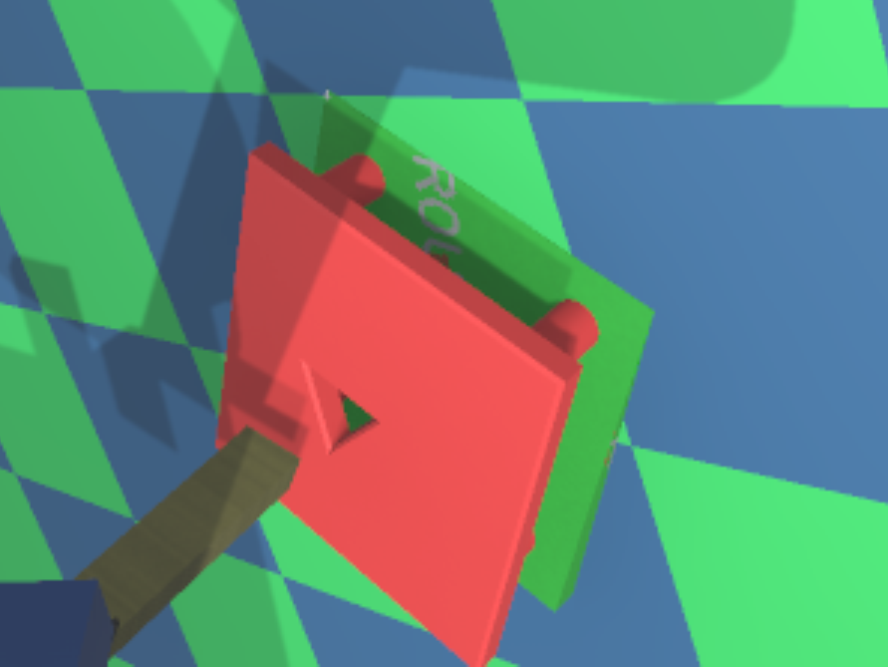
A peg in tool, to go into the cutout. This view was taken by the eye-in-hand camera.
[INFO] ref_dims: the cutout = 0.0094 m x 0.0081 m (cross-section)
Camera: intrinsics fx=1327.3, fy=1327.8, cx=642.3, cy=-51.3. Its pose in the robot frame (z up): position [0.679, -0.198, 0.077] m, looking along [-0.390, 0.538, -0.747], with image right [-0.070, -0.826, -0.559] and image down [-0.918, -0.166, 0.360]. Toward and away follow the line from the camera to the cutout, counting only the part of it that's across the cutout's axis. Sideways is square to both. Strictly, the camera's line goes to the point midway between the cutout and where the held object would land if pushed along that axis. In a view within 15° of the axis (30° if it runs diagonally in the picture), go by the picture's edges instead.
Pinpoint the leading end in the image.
(278, 457)
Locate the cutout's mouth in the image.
(335, 412)
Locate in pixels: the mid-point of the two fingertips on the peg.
(58, 651)
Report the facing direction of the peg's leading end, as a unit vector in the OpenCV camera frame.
[0.57, -0.44, 0.69]
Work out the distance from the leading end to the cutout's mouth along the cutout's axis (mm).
4.9 mm
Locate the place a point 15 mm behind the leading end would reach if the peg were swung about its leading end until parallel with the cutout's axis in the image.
(149, 560)
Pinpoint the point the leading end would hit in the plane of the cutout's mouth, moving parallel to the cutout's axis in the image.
(316, 428)
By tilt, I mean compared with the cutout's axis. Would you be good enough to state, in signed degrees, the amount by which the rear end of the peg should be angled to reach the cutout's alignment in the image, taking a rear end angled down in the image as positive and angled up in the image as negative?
-5°
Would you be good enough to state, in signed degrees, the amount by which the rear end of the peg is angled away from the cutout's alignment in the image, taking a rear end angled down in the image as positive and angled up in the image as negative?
+5°
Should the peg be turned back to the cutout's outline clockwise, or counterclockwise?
clockwise
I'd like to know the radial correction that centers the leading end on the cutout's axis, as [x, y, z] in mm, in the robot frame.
[3.2, -3.2, -0.3]
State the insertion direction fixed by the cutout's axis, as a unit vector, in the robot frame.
[-0.07, 0.02, -1.00]
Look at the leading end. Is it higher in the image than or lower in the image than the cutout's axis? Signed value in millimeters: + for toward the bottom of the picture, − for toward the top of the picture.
0.0
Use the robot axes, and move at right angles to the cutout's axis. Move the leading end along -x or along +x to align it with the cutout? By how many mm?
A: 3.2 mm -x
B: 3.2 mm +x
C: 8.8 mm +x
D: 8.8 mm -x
B
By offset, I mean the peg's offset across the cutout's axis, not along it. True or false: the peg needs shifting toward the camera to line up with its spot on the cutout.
True
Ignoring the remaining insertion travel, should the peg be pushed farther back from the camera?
No.
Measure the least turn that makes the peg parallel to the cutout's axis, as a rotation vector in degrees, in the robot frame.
[3, 9, 0]
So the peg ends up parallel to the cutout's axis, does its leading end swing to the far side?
yes
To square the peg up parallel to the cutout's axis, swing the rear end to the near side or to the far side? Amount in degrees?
near side, 9°
